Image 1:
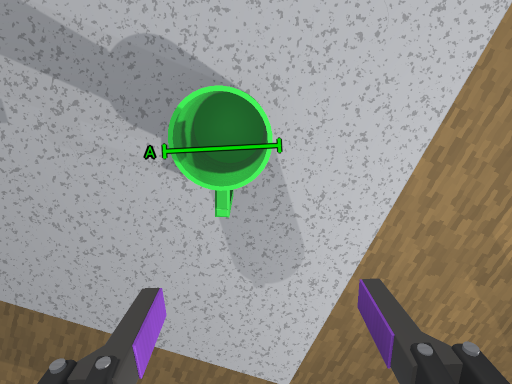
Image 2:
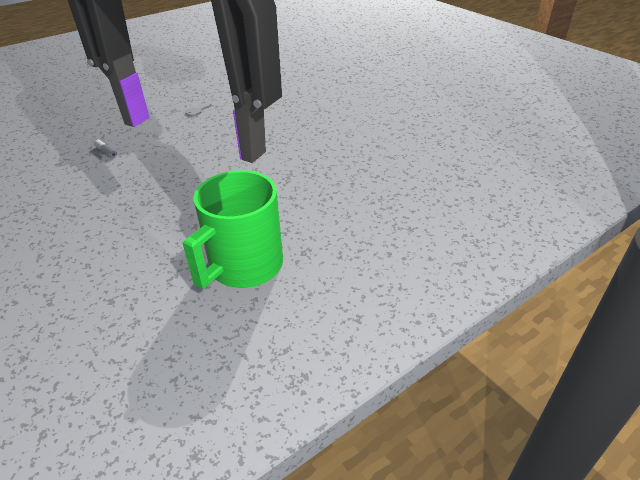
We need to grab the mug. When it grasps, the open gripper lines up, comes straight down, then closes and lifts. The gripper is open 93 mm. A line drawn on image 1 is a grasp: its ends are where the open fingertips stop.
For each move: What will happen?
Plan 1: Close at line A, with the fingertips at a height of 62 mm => It's held firmly, and lifts cleanly.
